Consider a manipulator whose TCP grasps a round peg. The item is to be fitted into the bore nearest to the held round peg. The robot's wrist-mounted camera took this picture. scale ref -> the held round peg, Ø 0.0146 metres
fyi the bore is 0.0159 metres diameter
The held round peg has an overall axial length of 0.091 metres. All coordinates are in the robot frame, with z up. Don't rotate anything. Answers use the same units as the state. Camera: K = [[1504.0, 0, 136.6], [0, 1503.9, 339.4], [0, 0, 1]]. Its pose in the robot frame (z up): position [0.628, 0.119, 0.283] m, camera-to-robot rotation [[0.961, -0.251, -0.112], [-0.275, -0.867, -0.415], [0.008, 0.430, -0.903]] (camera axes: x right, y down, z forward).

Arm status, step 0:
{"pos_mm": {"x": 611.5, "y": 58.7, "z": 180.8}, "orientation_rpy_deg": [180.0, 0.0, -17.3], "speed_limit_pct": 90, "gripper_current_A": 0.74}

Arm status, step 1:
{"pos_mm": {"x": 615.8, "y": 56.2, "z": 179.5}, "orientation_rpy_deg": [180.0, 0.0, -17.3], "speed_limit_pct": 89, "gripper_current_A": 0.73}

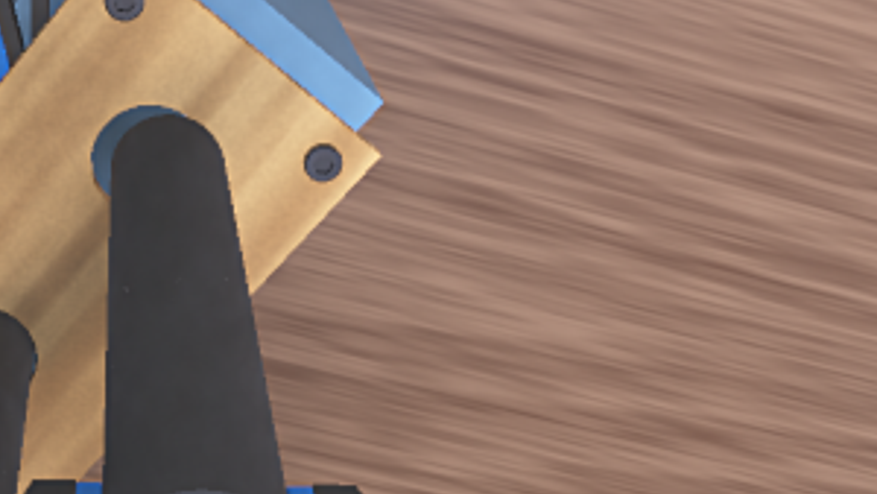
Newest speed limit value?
89%
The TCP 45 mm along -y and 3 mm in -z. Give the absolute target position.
{"x": 615.8, "y": 11.2, "z": 176.5}
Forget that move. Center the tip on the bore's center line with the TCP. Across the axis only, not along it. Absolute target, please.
{"x": 613.2, "y": 55.0, "z": 179.5}
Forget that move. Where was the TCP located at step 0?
{"x": 611.5, "y": 58.7, "z": 180.8}
